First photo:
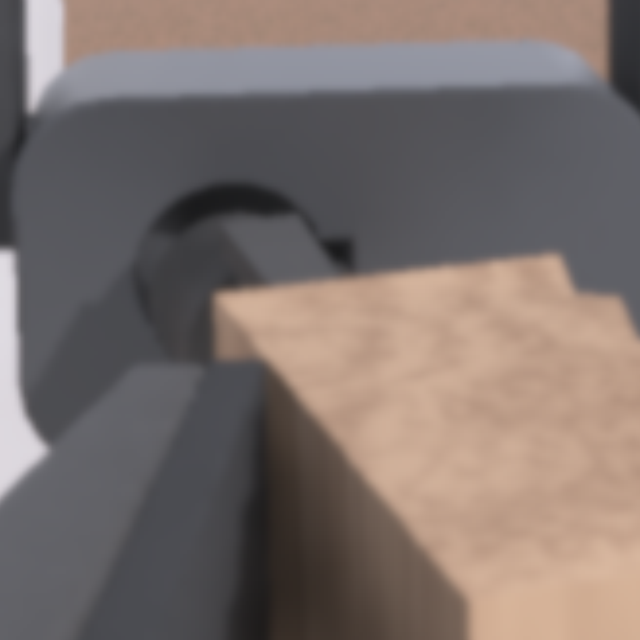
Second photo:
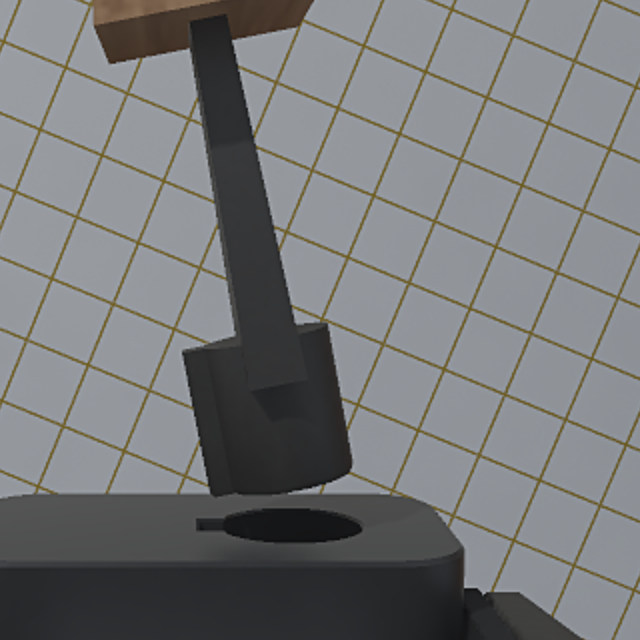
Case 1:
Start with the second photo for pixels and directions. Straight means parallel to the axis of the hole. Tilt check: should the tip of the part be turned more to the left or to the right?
left

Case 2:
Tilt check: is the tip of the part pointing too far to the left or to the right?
right
